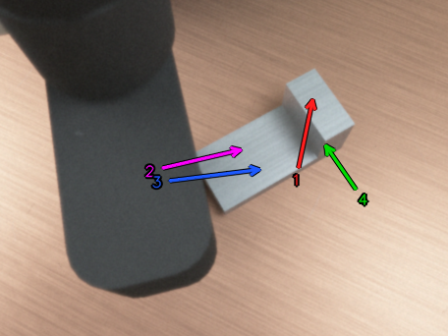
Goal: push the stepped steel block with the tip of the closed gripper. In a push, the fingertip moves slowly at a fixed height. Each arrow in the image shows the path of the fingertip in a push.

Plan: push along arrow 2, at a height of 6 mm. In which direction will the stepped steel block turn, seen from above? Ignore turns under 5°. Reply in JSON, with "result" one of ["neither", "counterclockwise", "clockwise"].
{"result": "neither"}
